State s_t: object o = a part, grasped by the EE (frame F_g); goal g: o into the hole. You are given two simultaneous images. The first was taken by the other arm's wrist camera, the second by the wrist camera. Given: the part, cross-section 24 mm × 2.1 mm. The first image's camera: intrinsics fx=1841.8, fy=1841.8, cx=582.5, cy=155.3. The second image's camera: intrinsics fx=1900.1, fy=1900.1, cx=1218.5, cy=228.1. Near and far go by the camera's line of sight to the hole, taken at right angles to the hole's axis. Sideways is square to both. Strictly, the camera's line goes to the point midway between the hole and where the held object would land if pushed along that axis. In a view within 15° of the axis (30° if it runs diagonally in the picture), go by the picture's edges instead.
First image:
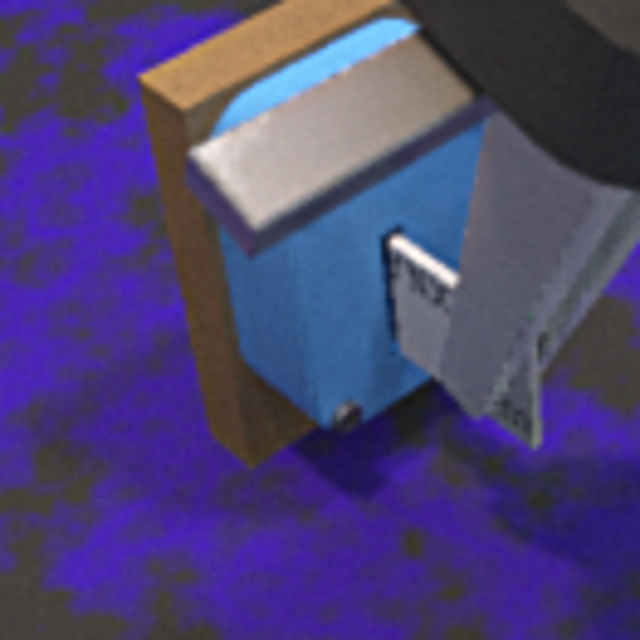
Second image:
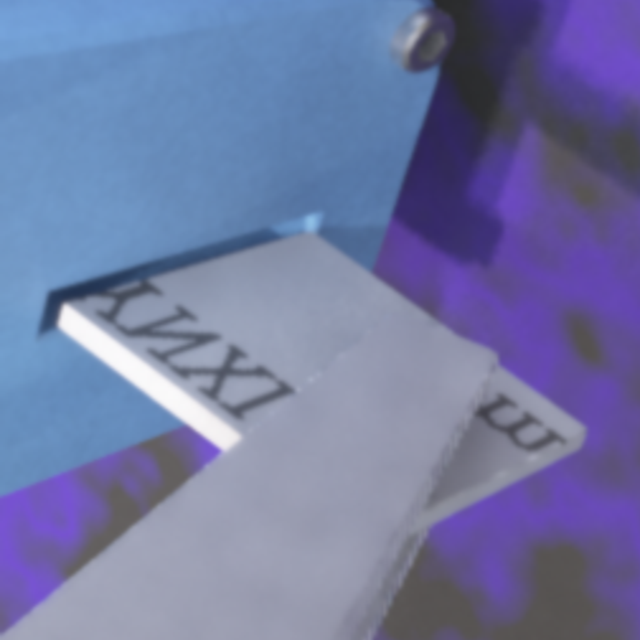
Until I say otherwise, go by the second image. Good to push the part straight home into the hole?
Yes. It's lined up and straight, so slide it straight in.
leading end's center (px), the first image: (398, 294)
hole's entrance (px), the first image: (397, 293)
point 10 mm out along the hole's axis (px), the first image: (438, 323)
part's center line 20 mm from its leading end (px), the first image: (482, 353)
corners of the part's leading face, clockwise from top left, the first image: (387, 241), (397, 234), (409, 344), (399, 351)
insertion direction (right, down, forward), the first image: [-0.71, -0.42, 0.56]
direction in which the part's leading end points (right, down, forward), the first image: [-0.71, -0.42, 0.57]
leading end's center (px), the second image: (191, 273)
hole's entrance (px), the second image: (189, 272)
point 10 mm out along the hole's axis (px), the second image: (279, 338)
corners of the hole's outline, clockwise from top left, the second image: (51, 293), (319, 215), (307, 254), (39, 338)
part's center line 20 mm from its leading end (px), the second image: (373, 406)
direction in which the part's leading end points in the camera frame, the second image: [-0.83, -0.53, 0.18]
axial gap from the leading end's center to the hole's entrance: 0.2 mm
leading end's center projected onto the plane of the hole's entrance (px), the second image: (189, 272)
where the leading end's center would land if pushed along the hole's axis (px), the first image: (397, 293)
